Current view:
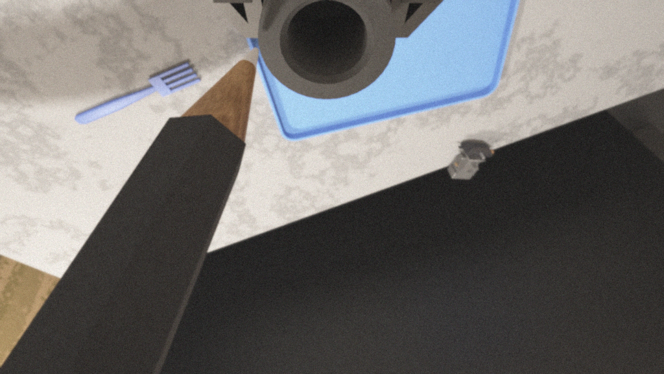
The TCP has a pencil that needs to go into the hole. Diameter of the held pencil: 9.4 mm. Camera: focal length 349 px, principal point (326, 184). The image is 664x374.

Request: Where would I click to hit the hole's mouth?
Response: (326, 44)
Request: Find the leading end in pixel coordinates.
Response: (255, 50)
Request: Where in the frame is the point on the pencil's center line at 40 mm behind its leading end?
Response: (122, 309)
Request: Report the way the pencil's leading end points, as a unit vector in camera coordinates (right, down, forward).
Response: [0.12, -0.74, 0.66]
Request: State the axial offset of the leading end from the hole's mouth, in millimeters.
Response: 2.1 mm
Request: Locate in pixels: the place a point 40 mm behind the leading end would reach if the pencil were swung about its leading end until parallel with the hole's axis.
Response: (199, 327)
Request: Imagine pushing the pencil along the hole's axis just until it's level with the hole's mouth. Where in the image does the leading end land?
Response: (257, 42)
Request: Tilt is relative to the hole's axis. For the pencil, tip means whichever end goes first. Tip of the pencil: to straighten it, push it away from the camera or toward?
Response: Toward
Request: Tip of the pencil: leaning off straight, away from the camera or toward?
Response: Away
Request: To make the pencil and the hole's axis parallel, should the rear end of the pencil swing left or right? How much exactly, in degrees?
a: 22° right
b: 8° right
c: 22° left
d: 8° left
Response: b
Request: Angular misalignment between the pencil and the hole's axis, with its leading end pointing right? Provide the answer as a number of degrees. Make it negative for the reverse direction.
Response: 8
